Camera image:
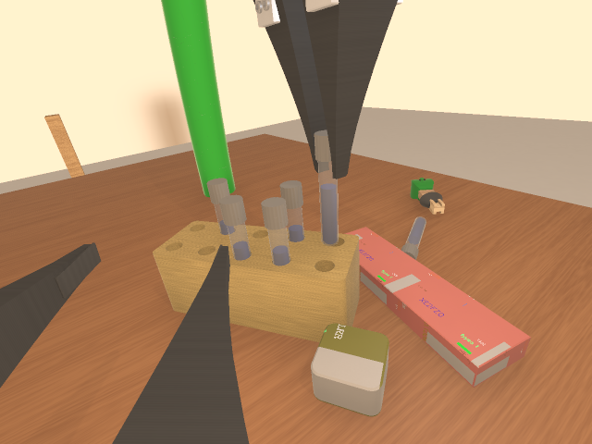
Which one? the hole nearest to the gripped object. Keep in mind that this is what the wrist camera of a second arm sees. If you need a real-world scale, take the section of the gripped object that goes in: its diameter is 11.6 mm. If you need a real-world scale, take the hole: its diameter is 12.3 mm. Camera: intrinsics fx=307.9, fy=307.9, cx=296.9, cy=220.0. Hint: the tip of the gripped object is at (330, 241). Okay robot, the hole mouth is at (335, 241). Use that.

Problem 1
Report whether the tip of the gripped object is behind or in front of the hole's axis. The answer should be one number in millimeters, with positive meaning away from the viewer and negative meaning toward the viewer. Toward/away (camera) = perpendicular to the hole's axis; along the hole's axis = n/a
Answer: -1.6
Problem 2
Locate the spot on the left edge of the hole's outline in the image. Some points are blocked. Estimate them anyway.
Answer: (326, 242)
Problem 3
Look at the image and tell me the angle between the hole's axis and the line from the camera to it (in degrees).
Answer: 58.5 degrees
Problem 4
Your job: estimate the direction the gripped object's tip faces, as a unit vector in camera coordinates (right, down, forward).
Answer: [0.08, 0.87, 0.48]
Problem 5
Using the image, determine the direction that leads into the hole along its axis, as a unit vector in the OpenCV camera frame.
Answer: [0.09, 0.89, 0.45]
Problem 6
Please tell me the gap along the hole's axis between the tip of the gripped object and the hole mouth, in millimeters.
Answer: 1.1 mm
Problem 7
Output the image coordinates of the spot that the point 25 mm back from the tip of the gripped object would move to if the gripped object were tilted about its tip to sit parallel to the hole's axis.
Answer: (328, 208)
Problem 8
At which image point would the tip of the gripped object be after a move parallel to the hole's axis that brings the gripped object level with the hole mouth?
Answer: (330, 243)
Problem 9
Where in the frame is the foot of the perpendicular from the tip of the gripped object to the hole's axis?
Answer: (335, 240)
